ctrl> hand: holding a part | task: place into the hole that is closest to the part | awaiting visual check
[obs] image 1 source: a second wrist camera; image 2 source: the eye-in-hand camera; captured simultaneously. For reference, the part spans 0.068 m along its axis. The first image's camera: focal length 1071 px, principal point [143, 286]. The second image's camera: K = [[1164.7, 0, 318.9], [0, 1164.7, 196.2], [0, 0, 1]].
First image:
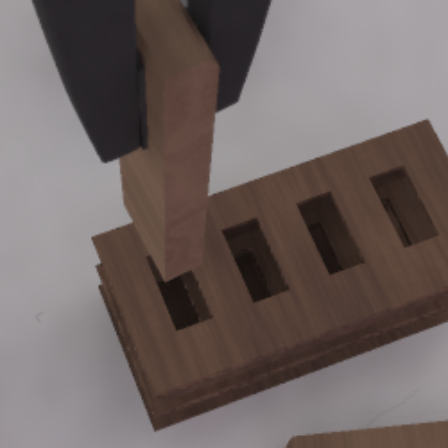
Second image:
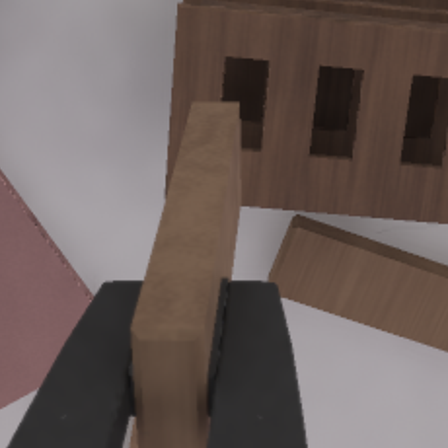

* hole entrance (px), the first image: [179, 286]
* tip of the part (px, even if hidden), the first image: [162, 236]
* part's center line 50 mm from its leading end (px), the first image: [160, 97]
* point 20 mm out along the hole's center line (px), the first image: [181, 247]
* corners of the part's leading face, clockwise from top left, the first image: [130, 208], [157, 196], [194, 264], [167, 277]
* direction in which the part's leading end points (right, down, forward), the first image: [0.02, 0.31, 0.95]
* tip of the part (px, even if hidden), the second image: [217, 150]
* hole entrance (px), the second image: [243, 105]
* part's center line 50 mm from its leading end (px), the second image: [187, 312]
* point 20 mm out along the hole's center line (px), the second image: [240, 143]
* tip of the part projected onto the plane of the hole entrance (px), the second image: [223, 99]
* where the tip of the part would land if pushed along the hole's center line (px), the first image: [161, 289]
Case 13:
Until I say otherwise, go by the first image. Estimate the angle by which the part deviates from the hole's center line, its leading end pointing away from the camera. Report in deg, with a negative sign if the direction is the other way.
2
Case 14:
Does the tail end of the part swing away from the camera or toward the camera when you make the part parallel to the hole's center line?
away
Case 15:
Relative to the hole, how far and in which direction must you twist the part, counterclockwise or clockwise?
Twist it 6° clockwise.
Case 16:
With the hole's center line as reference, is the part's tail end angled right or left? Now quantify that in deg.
left, 1°
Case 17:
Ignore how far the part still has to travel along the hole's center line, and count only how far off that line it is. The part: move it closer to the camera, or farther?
Farther
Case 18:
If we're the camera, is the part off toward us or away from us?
toward us
